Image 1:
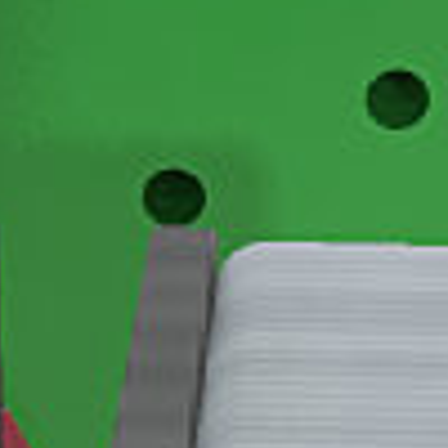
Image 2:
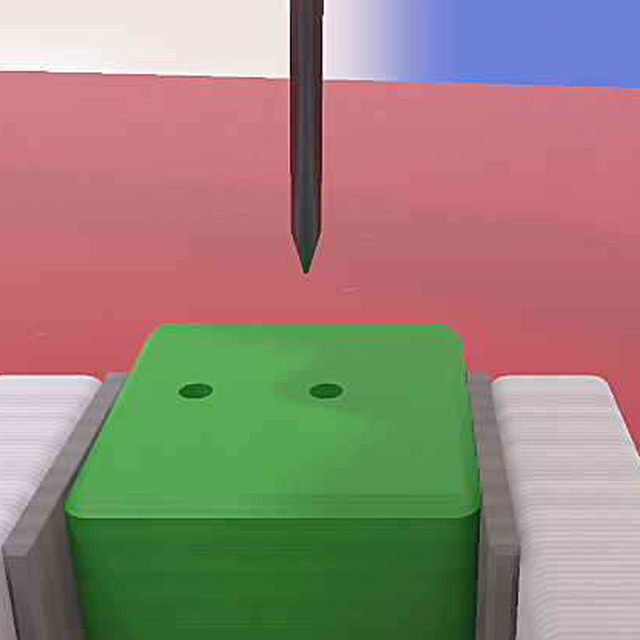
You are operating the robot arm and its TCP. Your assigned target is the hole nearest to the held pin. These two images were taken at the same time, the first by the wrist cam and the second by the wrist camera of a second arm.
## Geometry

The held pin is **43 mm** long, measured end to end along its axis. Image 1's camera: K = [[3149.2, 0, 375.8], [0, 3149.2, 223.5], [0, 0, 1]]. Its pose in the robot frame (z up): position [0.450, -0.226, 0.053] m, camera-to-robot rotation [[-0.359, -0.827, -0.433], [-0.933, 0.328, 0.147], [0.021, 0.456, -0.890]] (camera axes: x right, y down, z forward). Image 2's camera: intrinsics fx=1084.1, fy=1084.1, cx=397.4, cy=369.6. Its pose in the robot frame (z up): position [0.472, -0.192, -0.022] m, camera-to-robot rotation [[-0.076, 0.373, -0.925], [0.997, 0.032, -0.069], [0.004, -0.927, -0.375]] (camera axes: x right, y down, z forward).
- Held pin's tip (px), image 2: (305, 272)
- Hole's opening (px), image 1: (174, 198)
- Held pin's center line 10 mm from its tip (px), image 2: (306, 127)
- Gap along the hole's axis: 9 mm

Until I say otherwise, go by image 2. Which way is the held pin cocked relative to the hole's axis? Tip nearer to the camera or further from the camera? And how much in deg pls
1 deg further

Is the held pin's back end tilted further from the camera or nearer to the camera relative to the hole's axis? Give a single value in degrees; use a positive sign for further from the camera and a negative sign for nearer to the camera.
-1
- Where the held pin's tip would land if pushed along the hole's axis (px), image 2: (310, 384)

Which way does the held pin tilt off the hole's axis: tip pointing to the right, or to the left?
Left

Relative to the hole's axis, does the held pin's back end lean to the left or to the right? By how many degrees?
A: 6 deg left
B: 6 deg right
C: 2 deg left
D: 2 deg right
D

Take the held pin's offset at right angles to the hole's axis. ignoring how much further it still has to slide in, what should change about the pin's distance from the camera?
make it closer

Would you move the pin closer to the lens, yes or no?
Yes

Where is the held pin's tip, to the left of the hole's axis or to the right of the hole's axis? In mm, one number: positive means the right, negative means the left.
-1

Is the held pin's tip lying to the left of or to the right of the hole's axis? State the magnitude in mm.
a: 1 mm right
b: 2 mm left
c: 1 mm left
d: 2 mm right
c
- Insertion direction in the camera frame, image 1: [0.01, -0.40, 0.92]
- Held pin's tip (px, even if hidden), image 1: (200, 303)
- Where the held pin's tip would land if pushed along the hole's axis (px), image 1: (214, 207)
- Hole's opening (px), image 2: (326, 391)

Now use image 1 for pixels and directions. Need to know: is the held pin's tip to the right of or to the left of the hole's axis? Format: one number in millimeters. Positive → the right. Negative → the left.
2

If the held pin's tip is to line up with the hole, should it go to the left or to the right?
Left
